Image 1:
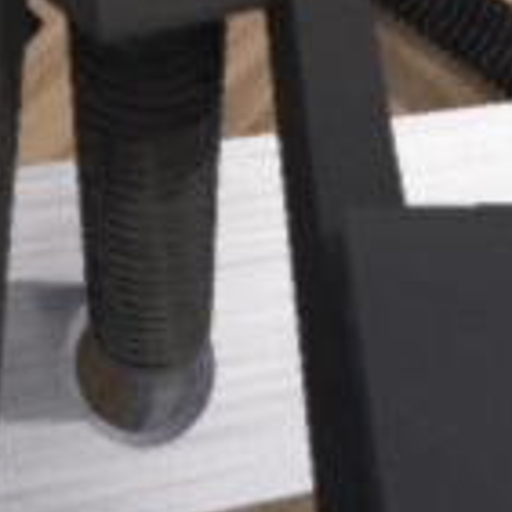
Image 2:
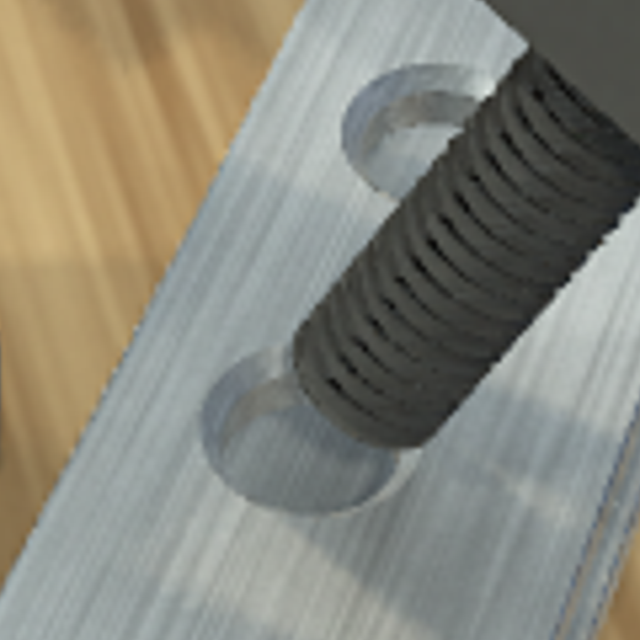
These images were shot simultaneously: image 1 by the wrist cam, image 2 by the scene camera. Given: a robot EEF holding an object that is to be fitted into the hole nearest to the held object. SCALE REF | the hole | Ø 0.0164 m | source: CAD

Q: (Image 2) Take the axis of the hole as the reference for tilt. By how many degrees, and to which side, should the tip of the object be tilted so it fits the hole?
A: 27° to the right
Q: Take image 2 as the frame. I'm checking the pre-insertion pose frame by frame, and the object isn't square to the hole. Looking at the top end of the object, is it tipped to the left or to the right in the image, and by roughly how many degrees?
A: To the right, about 27°
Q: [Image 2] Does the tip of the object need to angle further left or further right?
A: Further right
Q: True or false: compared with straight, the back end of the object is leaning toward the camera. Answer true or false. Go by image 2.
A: false
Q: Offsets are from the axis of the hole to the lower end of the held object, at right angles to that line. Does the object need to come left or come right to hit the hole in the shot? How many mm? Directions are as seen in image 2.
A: Left, 4.2 mm
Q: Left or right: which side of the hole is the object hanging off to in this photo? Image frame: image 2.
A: right
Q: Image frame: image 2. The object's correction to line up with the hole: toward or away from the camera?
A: Away
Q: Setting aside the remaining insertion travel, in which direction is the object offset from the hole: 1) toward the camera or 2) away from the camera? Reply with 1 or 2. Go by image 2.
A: 1
